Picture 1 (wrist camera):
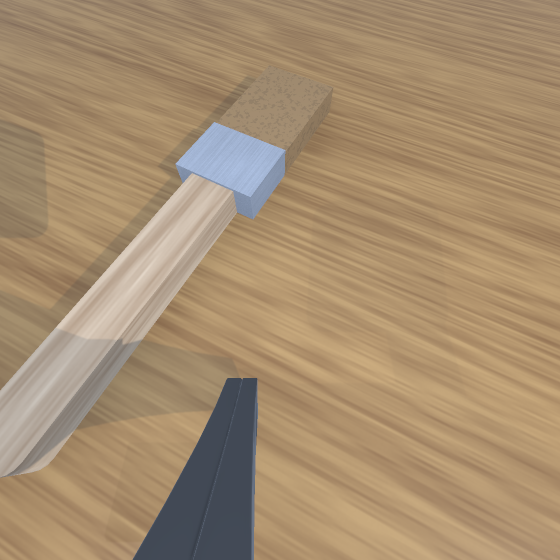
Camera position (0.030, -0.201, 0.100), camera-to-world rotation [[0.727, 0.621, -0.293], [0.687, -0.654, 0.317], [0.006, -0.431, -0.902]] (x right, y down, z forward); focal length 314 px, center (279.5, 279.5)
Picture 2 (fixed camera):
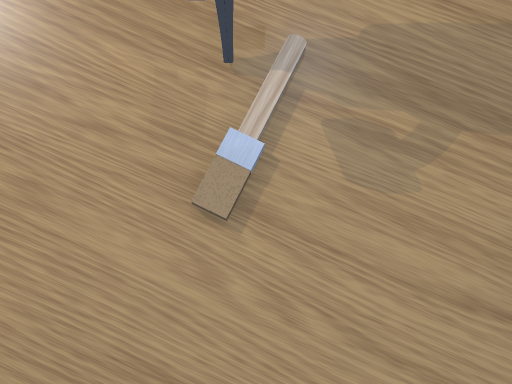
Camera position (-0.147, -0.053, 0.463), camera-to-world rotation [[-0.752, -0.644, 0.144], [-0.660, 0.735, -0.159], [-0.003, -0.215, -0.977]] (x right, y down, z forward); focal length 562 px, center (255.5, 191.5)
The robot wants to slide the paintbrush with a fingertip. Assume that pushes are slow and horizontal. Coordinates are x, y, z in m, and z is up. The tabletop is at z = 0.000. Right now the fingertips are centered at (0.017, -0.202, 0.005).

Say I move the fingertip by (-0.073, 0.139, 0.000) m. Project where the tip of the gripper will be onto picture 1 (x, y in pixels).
(344, 70)

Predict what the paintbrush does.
It slides along with almost no turn.

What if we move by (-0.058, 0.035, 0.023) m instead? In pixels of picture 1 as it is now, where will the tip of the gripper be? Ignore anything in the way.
(186, 164)
